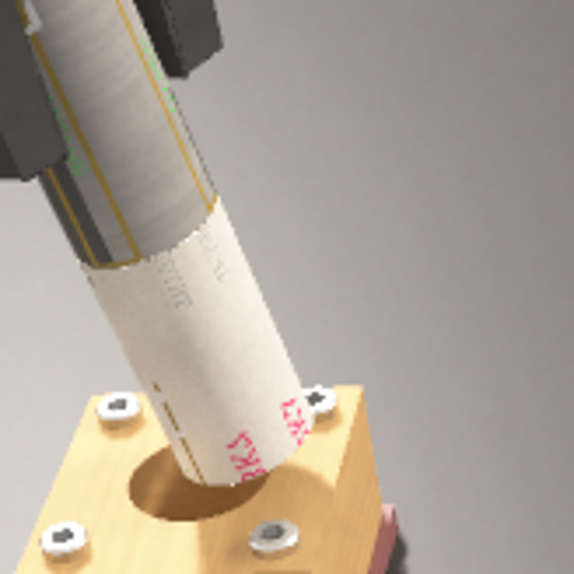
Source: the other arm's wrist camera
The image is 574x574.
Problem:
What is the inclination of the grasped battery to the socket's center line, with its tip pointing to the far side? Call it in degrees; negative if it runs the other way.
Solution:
-2

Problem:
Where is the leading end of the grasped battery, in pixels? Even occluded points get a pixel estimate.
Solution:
(247, 442)

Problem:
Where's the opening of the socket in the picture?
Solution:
(198, 477)

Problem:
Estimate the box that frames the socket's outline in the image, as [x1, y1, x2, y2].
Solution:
[128, 435, 269, 521]

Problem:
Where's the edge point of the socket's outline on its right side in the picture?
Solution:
(269, 461)

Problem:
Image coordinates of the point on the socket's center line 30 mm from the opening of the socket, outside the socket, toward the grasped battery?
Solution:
(149, 273)

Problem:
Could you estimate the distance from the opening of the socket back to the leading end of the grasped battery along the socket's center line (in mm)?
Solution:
4.5 mm

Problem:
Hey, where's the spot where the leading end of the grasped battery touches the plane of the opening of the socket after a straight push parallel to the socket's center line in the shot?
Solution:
(254, 470)

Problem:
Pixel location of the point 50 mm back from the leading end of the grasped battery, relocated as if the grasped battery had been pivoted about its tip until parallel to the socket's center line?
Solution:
(166, 70)
